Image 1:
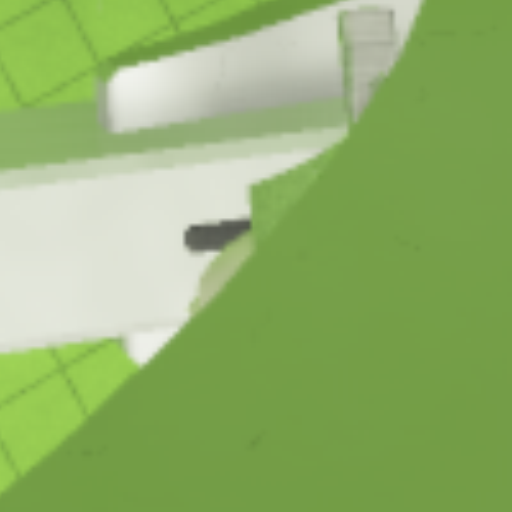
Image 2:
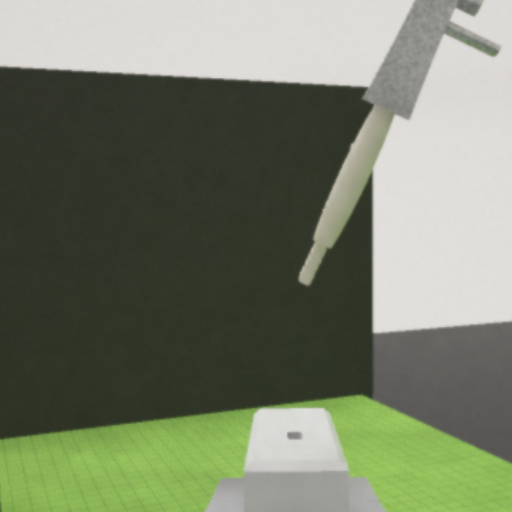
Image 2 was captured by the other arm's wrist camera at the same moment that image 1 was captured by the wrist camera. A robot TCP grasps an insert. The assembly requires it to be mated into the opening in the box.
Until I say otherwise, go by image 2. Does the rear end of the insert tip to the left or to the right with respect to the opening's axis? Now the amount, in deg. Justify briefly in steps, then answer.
Tip at (304, 279)
30 mm back along its center line: (402, 71)
If it were straight, that would be at (304, 58)
The difference has a component of 94.8 px to the right
At about 7.63 px/mm, that's 94.8 / 7.63 = 12.4 mm
Its rear end leans asin(12.4 / 30) = 24° that way, so its tip points to the left
Answer: right, 24°
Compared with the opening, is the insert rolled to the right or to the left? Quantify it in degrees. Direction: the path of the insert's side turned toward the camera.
left, 3°
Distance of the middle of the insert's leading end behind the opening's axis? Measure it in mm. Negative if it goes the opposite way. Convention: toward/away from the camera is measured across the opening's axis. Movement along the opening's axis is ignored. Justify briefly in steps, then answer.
Image 2: tip at (304, 279), opening at (294, 435)
Image 1: tip at (224, 310), opening at (220, 235)
Let g be the gap along the axis, d the offset away from image 2's camera, and s the offset to the right in image 2
s ≈ 1.4 mm
In image 2 it looks 21.3 mm out along the axis: 0.98 g + 0.22 d = 21.3
In image 1 it looks -0.3 mm across the axis (right is positive): -1.0 d + 0.06 s = -0.3
Solving: g = 21.6 mm, d = 0.4 mm
Answer: +0.4
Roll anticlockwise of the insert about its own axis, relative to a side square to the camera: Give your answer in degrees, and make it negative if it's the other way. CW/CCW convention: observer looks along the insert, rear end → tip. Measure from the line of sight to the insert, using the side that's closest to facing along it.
+2
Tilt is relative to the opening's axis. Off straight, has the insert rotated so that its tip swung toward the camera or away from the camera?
Away from the camera
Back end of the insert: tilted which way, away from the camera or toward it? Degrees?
Toward the camera, 14°
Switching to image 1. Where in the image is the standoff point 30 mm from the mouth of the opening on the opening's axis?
(236, 375)
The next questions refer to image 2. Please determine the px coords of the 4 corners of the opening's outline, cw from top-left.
(287, 431), (301, 431), (302, 439), (287, 439)
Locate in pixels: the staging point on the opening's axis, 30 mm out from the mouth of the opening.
(294, 219)
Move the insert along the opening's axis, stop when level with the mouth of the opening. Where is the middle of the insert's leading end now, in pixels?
(304, 434)
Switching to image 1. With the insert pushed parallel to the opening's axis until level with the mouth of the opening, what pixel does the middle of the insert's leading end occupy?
(214, 216)
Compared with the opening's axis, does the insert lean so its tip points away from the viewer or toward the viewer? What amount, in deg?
away, 24°
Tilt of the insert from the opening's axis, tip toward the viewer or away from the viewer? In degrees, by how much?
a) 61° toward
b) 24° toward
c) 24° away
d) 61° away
c
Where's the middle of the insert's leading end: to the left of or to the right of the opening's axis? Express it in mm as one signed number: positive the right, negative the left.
-0.3
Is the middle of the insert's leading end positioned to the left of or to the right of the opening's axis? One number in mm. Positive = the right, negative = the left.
-0.3
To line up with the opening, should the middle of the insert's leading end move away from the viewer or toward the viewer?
away
